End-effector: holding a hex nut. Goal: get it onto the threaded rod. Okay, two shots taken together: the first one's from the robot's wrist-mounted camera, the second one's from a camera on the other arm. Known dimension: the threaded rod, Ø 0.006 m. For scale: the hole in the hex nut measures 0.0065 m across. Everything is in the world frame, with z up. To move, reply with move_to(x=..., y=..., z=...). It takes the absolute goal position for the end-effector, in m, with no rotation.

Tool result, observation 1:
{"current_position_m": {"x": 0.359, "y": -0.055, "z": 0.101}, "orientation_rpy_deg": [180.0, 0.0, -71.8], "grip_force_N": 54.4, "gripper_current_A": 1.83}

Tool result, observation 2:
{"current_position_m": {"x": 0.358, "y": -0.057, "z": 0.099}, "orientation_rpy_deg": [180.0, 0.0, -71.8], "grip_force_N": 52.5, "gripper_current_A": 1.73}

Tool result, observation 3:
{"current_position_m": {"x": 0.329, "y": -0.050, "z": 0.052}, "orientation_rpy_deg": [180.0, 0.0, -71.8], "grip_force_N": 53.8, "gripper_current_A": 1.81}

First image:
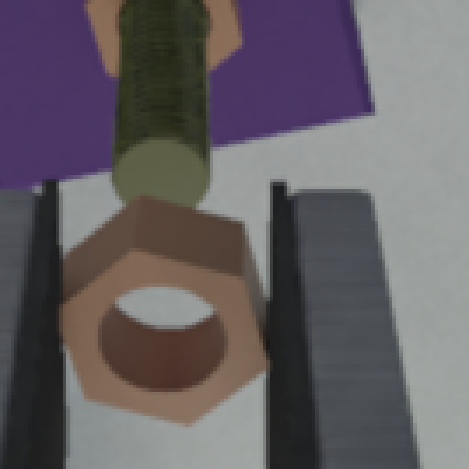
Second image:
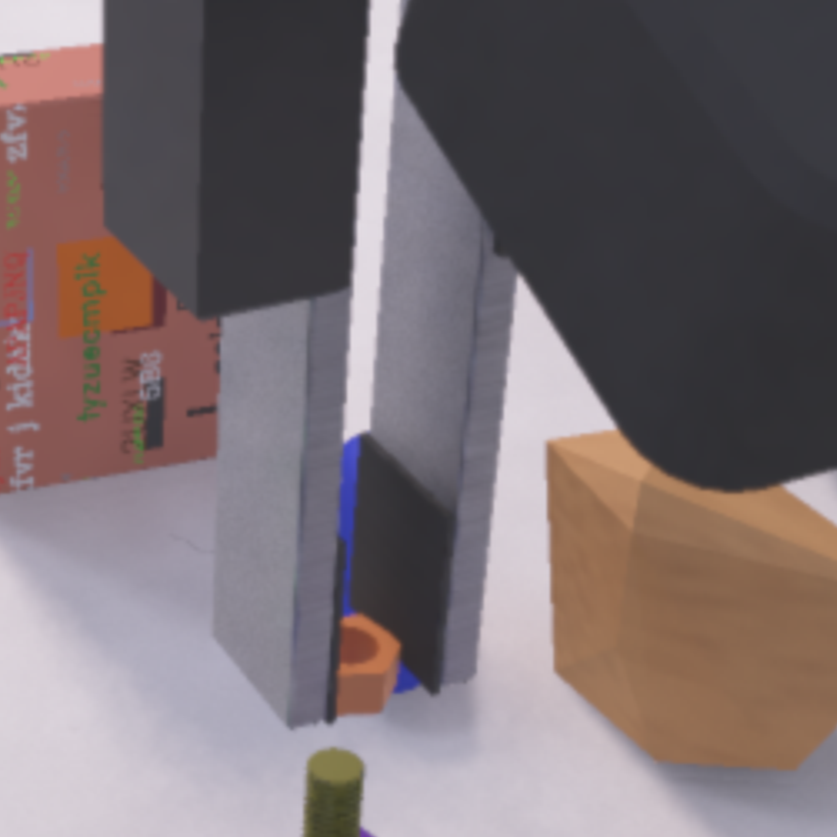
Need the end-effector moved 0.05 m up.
move_to(x=0.329, y=-0.050, z=0.102)

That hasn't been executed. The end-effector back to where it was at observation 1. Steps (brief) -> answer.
Now at {"x": 0.329, "y": -0.050, "z": 0.052}
Move by {"x": 0.030, "y": -0.005, "z": 0.049}
x: 0.329 + 0.030 = 0.359
y: -0.050 - 0.005 = -0.055
z: 0.052 + 0.049 = 0.101
Answer: move_to(x=0.359, y=-0.055, z=0.101)

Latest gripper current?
1.81 A
